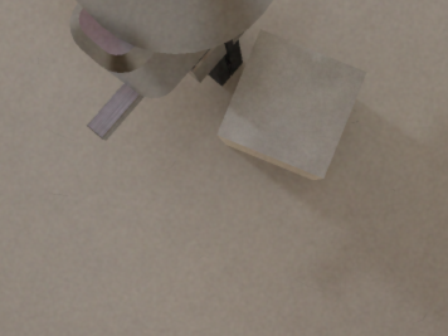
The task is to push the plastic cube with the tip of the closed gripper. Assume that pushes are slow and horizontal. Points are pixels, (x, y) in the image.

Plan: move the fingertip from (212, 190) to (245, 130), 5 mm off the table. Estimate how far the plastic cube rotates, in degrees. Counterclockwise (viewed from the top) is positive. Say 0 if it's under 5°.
-22

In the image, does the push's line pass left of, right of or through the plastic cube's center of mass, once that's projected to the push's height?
Left of it

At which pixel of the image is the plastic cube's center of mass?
(289, 111)

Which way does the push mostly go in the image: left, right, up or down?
up
